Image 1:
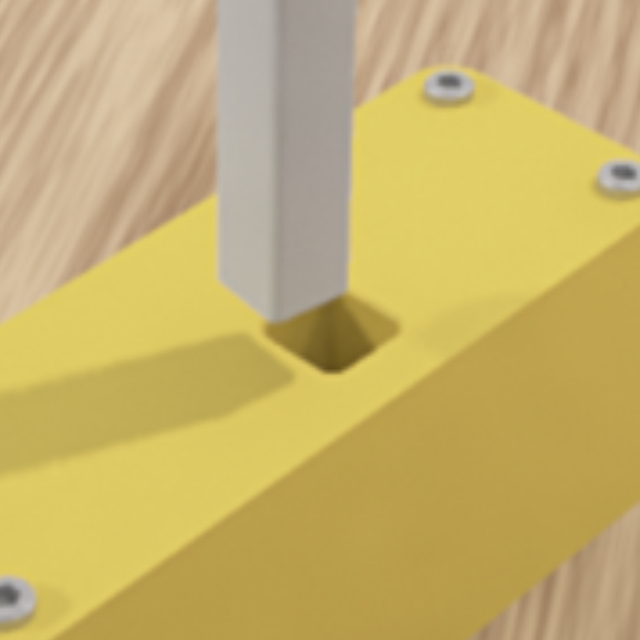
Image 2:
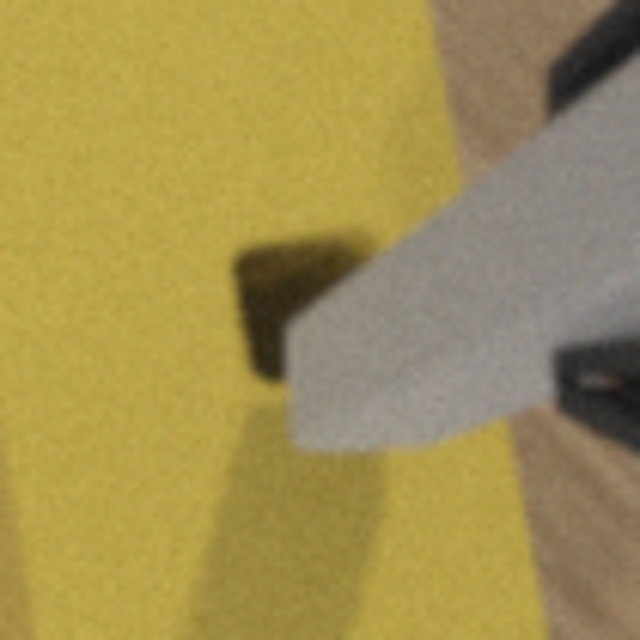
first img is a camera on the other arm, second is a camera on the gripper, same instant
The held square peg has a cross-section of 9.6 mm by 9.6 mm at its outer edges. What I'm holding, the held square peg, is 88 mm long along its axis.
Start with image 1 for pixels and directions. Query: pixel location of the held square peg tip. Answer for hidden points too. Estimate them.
[283, 282]
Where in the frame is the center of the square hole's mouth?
[331, 326]
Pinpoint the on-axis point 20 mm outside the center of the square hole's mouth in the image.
[331, 162]
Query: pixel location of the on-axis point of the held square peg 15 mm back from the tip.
[285, 150]
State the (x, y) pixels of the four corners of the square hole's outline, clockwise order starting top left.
[255, 327], [330, 278], [408, 325], [333, 376]
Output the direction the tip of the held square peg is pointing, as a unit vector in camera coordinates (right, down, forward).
[-0.02, 0.84, 0.54]
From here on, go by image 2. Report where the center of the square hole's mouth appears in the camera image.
[315, 306]
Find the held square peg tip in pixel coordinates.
[360, 382]
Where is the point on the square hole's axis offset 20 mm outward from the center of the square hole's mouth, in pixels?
[382, 275]
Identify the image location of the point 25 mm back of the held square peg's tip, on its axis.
[449, 333]
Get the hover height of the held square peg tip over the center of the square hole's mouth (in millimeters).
9.3
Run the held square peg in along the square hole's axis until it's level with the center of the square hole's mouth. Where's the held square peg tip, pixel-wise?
[330, 391]
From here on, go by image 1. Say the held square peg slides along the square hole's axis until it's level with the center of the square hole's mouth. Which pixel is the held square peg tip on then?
[284, 357]
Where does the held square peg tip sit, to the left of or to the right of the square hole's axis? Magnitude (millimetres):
4.7 mm left
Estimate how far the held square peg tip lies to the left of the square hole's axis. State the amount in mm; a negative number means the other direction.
4.7
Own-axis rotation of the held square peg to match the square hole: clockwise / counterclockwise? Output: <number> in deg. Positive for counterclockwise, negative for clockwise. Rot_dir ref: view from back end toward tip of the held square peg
8.0
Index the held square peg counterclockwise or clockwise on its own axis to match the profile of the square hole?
counterclockwise
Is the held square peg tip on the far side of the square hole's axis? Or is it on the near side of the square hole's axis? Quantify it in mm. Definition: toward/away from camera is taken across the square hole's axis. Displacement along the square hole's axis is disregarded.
4.6 mm to the near side
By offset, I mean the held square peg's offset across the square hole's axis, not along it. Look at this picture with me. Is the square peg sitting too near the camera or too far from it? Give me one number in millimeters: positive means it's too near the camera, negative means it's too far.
+4.6 mm
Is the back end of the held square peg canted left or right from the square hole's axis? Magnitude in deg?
1.4° right
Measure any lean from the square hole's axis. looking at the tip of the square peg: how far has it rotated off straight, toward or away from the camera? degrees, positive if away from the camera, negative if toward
-2.7°
